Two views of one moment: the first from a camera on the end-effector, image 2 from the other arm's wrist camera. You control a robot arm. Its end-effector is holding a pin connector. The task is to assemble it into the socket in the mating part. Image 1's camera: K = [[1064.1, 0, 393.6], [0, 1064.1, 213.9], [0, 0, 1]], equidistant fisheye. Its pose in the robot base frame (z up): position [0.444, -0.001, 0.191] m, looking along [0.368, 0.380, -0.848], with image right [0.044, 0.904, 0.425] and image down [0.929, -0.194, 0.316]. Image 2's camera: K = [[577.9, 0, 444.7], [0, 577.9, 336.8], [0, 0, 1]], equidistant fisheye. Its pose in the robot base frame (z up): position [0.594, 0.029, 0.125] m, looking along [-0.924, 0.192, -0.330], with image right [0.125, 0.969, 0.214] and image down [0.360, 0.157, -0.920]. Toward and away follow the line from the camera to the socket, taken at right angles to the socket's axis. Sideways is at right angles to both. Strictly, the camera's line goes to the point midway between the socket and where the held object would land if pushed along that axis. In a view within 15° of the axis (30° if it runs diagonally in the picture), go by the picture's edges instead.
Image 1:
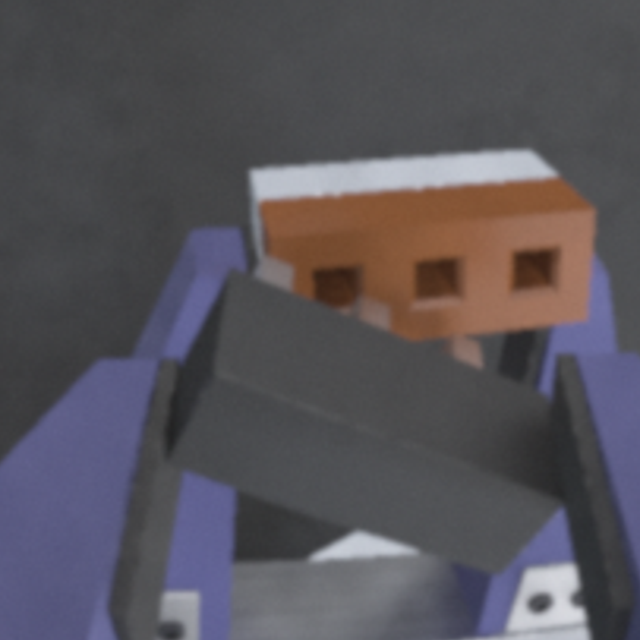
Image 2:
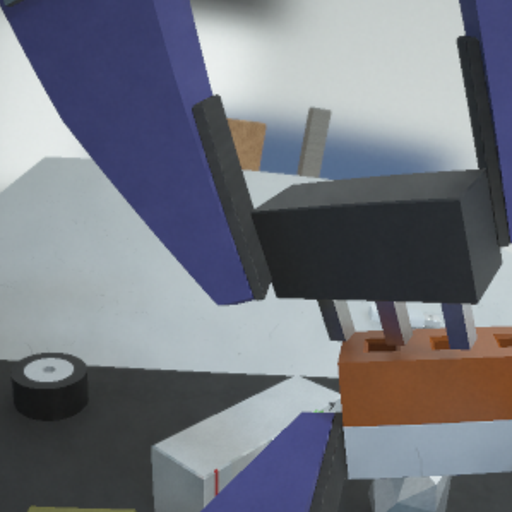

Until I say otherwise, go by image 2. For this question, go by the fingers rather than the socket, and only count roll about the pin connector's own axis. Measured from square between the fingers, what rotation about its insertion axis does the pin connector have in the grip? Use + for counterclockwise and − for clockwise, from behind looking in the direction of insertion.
-28°

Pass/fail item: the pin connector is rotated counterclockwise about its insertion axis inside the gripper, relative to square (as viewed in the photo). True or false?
False

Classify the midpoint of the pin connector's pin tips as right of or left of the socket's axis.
Left

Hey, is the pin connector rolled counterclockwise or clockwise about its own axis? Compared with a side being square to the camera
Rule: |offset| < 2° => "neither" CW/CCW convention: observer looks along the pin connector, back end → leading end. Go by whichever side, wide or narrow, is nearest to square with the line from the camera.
Clockwise

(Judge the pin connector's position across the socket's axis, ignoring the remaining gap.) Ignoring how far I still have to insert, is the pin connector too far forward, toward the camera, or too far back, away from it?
It's too far forward.

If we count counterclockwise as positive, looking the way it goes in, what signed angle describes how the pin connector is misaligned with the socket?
-27°

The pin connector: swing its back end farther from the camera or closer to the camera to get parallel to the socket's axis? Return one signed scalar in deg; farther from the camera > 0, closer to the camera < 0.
11

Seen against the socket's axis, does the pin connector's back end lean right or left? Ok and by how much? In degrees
Left, 10°

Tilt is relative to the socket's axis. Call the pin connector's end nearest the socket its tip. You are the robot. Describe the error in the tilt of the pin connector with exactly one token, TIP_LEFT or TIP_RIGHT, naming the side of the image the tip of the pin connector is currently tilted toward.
TIP_RIGHT
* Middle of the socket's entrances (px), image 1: (437, 282)
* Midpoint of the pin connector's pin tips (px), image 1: (367, 311)
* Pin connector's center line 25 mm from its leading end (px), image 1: (369, 465)
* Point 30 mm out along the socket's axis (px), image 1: (518, 413)
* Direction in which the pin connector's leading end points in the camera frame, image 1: [-0.03, -0.52, 0.86]
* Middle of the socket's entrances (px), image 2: (448, 342)
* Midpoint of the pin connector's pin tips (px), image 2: (400, 339)
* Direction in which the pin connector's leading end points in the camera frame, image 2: [0.17, 0.83, 0.53]
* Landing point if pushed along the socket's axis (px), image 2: (400, 348)
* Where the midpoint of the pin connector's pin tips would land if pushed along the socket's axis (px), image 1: (364, 305)
